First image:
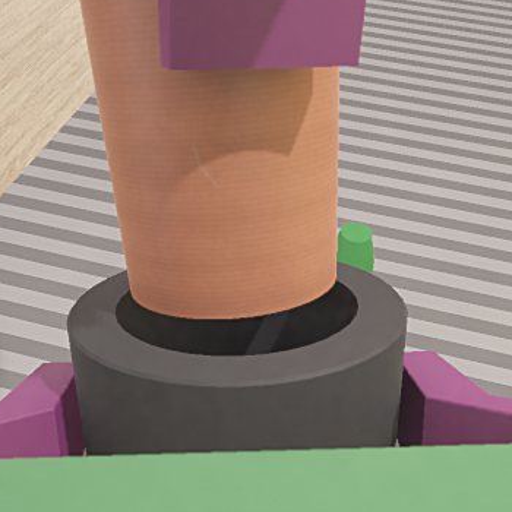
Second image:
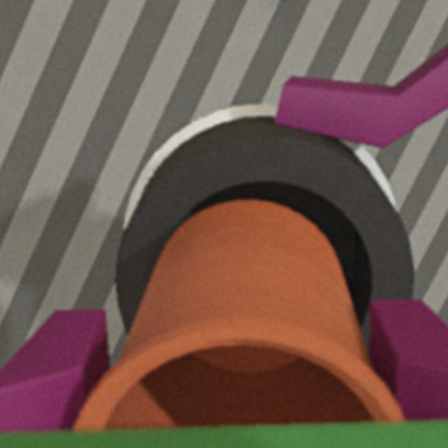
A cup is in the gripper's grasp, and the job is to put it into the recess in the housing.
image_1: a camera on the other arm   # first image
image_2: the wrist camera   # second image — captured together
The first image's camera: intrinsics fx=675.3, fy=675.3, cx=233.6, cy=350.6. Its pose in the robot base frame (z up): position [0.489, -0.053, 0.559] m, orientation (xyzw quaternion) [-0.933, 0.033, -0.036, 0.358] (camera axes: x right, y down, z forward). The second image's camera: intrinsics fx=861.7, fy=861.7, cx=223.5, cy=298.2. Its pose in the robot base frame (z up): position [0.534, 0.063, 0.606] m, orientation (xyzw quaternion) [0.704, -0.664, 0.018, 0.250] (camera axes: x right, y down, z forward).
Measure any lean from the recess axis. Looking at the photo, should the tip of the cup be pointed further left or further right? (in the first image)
It should be pointed further left.
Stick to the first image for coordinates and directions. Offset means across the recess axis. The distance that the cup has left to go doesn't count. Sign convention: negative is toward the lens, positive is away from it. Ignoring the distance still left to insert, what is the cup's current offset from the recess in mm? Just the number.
2
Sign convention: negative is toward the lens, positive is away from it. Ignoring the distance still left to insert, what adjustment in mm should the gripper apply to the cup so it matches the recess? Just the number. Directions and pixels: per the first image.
-2
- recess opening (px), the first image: (236, 302)
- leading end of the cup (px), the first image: (233, 278)
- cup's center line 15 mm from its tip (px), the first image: (223, 163)
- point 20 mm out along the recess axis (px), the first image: (231, 144)
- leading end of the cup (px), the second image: (247, 291)
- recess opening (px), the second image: (264, 287)
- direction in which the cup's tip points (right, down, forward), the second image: [0.04, -0.38, 0.92]
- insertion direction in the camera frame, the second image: [0.02, -0.34, 0.94]
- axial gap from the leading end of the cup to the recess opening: 2 mm
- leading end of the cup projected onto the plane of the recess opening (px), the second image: (247, 285)
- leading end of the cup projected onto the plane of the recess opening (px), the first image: (233, 295)
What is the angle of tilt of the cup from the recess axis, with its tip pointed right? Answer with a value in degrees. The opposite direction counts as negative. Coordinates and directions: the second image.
+1
